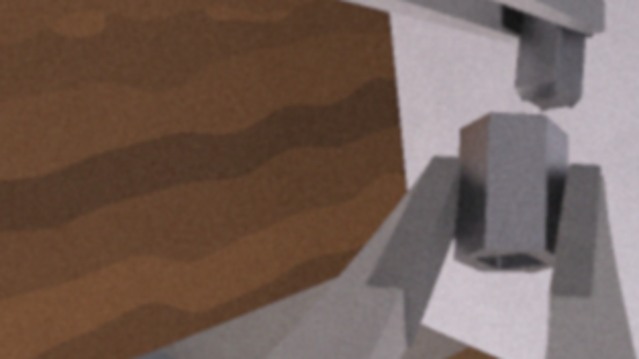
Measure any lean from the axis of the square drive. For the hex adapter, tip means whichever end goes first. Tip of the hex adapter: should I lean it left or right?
Right.
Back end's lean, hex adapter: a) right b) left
a
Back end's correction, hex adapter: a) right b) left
b
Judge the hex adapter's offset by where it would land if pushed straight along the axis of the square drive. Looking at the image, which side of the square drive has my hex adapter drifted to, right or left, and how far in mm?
Left, 5.6 mm
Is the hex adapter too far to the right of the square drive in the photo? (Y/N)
N
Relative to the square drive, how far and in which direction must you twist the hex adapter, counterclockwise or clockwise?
Twist it 10° counterclockwise.
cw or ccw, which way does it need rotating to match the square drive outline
ccw
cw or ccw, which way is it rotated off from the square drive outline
cw
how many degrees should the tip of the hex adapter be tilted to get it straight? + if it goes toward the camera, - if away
+4°
